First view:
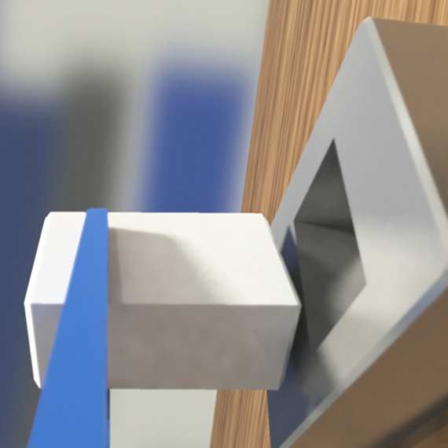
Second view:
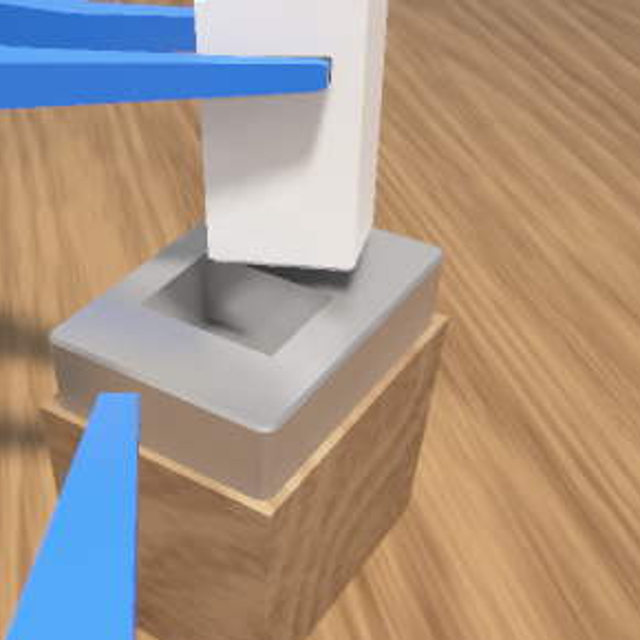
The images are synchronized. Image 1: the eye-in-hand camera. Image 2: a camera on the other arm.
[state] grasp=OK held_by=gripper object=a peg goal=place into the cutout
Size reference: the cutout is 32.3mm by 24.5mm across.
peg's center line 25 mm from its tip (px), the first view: (157, 295)

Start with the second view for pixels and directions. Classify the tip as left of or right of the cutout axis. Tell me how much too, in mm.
11.2 mm right

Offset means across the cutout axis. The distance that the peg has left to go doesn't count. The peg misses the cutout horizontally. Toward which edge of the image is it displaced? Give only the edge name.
right

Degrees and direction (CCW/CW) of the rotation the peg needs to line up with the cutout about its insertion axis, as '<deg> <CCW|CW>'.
18 CW

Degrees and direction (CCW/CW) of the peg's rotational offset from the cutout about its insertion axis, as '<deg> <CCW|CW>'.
18 CCW

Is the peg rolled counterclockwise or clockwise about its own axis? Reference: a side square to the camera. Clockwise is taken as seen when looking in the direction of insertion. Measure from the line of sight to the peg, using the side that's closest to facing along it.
clockwise
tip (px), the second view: (292, 245)
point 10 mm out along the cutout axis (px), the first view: (268, 239)

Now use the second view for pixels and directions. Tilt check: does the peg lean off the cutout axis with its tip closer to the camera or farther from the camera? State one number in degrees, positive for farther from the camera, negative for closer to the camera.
-6

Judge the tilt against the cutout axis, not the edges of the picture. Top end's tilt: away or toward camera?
away
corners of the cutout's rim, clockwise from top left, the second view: (138, 305), (206, 252), (335, 296), (271, 356)
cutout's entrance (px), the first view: (322, 245)
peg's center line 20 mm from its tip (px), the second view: (292, 150)
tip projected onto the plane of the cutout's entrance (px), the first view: (289, 298)
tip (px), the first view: (274, 296)
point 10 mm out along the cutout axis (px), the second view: (237, 257)

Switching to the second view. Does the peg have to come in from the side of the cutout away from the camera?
Yes
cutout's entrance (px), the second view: (236, 300)
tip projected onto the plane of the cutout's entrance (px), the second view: (291, 258)
